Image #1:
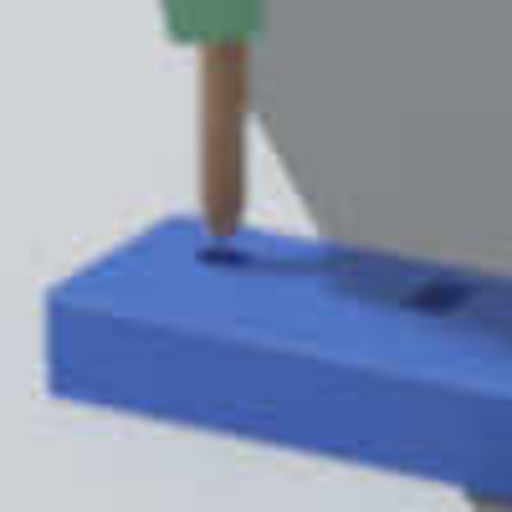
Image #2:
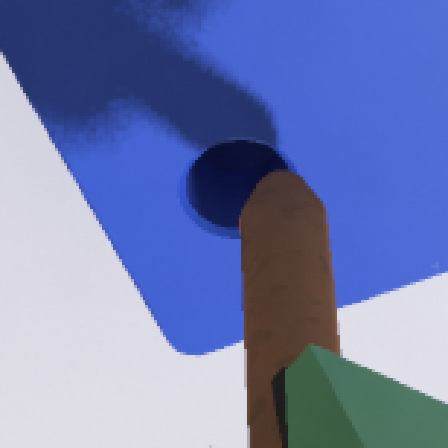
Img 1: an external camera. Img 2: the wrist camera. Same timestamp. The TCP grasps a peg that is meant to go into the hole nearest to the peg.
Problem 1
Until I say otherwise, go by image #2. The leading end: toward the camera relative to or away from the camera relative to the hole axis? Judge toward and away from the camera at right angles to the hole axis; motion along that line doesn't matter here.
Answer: toward
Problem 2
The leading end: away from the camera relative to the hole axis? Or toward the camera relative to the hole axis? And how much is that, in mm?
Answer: toward, 2.7 mm
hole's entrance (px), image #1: (229, 254)
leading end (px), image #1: (222, 234)
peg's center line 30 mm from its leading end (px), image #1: (221, 47)
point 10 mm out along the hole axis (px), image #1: (229, 194)
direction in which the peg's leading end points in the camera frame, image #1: [-0.04, 0.87, 0.49]
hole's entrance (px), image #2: (238, 189)
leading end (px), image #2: (281, 190)
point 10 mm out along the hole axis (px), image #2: (241, 250)
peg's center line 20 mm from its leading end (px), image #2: (291, 326)
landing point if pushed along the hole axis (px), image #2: (279, 161)
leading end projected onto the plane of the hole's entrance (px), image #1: (223, 265)
